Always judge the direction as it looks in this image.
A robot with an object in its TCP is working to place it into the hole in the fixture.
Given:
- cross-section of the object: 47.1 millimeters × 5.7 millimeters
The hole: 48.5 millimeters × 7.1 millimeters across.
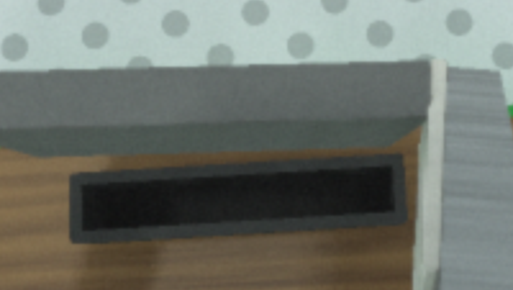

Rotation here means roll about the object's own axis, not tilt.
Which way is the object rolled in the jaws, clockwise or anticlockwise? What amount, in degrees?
Anticlockwise, 7°
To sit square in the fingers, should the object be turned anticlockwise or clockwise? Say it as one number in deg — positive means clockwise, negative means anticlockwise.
+7
